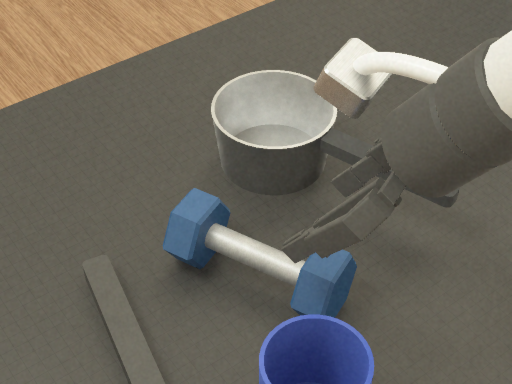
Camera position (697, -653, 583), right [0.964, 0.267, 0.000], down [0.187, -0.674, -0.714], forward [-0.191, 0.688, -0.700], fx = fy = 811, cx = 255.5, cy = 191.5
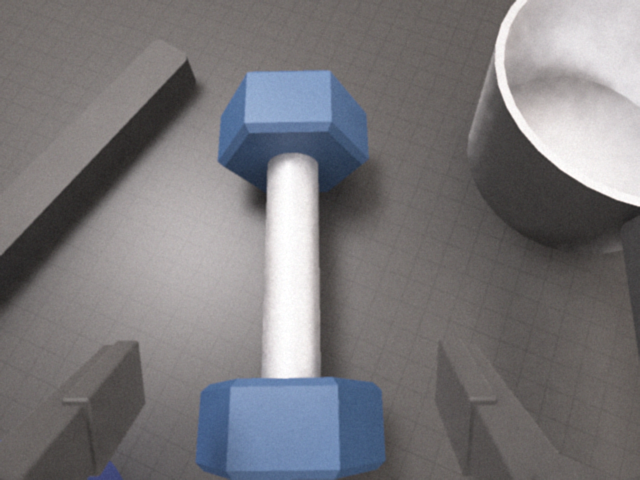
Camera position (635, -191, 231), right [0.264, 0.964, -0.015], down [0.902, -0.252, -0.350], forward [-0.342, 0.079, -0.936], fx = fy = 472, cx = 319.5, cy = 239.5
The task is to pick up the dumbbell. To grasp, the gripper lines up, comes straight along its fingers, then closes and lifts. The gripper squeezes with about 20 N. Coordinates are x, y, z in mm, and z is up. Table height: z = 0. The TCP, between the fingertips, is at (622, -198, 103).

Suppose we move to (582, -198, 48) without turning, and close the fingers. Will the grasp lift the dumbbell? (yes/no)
no
